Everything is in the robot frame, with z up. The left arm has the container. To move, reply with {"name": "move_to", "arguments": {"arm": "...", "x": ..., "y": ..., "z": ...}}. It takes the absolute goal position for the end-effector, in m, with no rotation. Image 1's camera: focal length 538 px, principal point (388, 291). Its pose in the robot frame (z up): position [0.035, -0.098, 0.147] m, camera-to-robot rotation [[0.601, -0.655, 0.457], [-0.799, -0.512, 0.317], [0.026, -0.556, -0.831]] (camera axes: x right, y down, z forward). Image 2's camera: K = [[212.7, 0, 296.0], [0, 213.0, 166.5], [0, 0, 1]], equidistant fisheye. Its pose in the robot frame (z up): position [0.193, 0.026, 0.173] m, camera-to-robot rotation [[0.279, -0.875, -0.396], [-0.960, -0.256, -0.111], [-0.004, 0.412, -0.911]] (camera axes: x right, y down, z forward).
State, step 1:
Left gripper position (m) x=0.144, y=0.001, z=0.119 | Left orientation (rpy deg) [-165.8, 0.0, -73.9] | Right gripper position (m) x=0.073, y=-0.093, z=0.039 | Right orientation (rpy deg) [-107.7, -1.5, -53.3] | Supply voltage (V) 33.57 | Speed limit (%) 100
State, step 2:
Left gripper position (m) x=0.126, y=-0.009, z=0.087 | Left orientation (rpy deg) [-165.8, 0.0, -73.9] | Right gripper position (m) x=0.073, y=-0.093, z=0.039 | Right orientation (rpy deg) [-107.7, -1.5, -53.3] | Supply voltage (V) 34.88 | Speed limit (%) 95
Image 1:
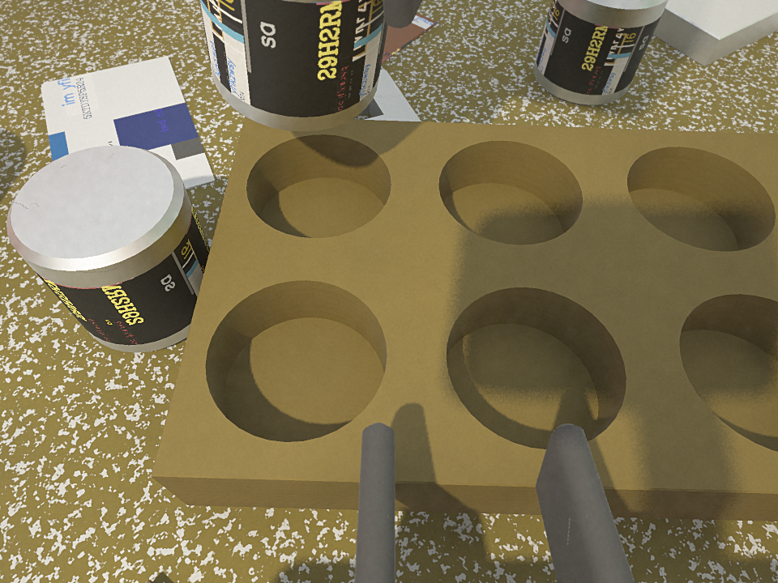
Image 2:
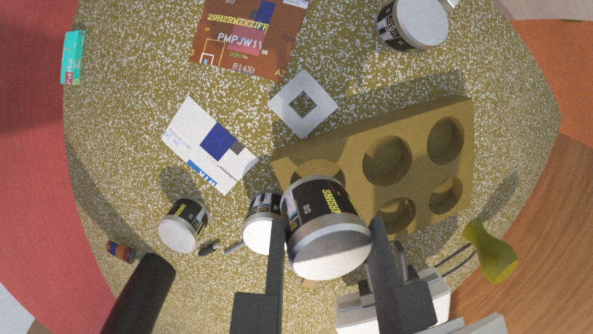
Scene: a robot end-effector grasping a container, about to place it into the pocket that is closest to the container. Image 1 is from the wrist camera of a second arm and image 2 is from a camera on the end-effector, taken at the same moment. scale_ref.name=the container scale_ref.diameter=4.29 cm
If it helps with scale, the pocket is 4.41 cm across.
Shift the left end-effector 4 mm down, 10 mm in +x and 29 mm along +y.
{"name": "move_to", "arguments": {"arm": "left", "x": 0.136, "y": 0.020, "z": 0.083}}
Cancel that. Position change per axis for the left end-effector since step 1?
x=-0.018, y=-0.010, z=-0.032
